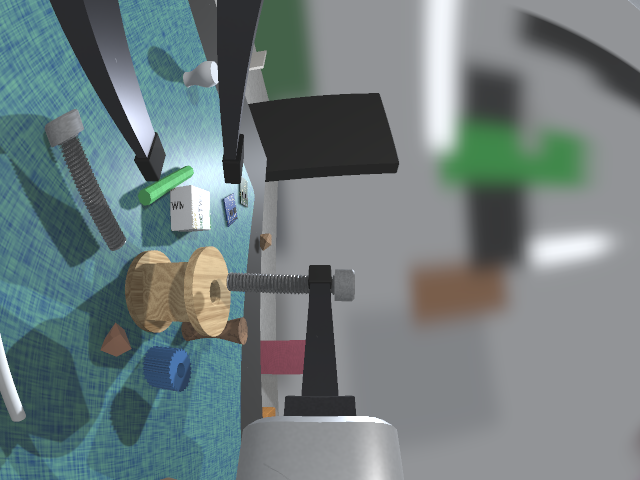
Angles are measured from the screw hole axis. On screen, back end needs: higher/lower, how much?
Higher, 4°

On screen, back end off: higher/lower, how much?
Lower, 4°

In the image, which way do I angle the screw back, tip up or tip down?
Tip down

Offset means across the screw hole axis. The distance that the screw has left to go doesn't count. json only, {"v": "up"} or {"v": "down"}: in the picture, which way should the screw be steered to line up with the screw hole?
{"v": "down"}

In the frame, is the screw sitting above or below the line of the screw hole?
Above
